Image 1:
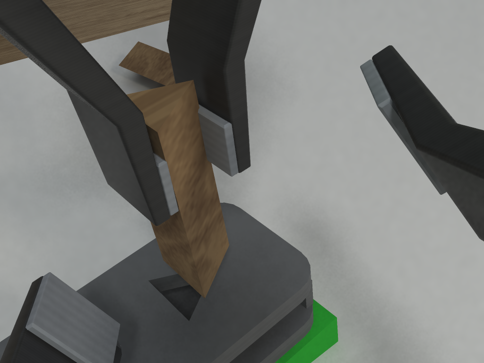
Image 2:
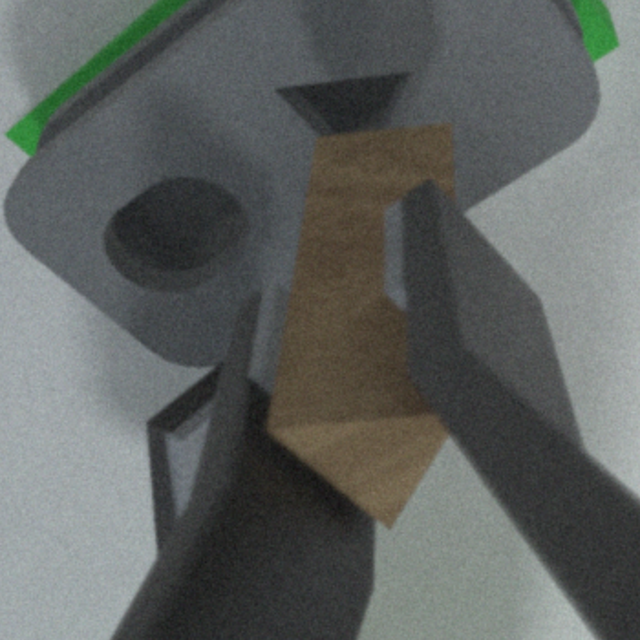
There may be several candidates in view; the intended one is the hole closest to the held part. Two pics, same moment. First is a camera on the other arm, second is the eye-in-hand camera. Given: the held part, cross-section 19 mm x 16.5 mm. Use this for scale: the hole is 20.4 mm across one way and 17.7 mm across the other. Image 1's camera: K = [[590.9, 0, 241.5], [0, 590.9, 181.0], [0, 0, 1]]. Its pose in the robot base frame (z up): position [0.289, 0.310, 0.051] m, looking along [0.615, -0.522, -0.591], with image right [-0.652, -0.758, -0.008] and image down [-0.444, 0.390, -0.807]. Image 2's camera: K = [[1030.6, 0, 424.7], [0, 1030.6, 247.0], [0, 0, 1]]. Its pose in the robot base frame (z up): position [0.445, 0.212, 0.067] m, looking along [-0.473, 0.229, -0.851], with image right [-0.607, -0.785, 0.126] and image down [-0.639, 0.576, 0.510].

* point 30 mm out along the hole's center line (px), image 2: (338, 231)
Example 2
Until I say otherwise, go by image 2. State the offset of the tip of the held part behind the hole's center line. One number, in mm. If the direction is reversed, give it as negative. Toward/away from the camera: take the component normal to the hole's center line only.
1.4
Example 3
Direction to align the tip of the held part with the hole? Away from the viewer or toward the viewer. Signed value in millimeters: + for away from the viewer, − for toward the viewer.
-1.4
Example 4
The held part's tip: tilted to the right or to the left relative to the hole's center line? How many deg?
1° right
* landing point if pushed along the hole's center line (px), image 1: (205, 290)
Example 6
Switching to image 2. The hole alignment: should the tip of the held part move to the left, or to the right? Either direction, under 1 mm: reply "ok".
left
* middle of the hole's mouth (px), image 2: (349, 115)
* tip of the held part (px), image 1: (199, 267)
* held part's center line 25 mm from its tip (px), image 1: (181, 202)
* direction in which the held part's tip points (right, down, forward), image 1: [0.13, 0.73, 0.67]
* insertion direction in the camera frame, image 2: [-0.01, -0.59, 0.81]
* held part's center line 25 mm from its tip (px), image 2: (383, 271)
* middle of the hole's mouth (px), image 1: (184, 288)
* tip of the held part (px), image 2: (389, 163)
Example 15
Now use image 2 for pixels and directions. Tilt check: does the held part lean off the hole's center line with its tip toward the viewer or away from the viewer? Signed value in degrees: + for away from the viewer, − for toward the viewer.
-1
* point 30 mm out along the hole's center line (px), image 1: (163, 215)
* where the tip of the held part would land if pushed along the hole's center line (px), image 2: (390, 126)
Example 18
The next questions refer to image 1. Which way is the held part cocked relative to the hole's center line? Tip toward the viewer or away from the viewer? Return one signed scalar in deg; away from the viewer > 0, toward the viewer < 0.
0
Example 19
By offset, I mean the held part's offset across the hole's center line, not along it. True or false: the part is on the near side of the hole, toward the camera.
True
